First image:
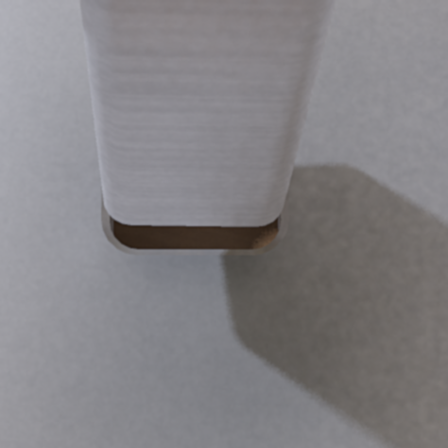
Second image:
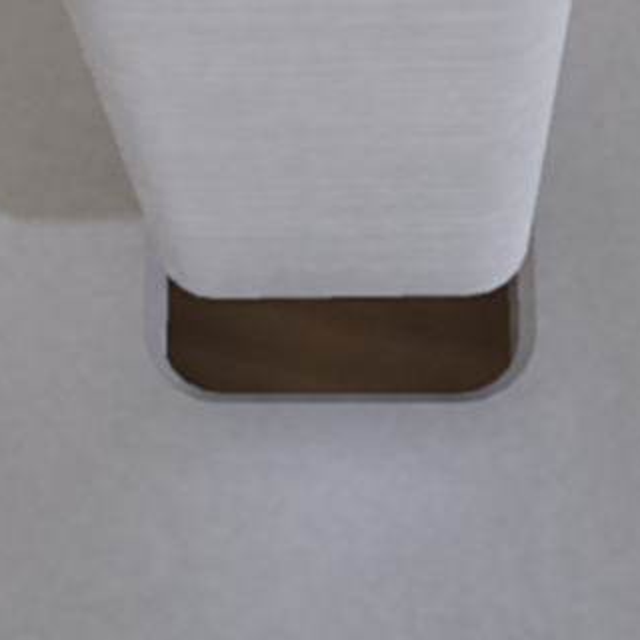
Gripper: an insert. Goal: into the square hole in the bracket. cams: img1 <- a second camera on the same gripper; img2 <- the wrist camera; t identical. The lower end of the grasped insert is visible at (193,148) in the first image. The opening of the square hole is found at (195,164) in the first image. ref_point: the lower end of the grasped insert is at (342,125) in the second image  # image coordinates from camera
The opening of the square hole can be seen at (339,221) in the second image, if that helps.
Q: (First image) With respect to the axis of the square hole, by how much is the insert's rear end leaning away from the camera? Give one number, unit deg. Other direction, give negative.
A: 8
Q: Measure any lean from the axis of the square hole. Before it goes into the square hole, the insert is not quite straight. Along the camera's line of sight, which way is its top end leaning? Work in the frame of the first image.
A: Away from the camera
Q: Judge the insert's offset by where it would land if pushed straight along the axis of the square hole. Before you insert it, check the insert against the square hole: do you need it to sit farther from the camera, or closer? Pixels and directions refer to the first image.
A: Farther
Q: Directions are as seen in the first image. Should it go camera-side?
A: No.
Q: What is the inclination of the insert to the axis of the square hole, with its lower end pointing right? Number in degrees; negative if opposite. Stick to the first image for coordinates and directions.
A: -3
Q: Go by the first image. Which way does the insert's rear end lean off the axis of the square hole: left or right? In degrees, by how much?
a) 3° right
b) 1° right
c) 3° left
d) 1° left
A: a
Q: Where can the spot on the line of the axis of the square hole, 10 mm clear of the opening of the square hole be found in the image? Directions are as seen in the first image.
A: (193,138)
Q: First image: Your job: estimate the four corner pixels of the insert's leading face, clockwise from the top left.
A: (118,78), (269,81), (272,220), (114,218)
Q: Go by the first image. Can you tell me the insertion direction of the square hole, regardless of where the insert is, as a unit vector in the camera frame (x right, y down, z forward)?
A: [0.00, 0.22, 0.98]
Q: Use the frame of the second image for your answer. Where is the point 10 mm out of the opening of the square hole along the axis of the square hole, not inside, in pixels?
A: (342,143)
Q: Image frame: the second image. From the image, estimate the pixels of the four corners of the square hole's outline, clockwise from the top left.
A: (164,61), (513,61), (522,388), (158,388)
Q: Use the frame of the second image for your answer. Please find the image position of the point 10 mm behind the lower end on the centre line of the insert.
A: (336,59)
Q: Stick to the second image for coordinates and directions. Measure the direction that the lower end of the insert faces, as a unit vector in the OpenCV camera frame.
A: [0.04, 0.16, 0.99]
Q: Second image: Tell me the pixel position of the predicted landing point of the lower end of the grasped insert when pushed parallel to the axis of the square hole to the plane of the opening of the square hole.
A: (339,203)
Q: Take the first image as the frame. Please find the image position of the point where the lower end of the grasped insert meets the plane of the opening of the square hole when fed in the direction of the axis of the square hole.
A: (195,173)
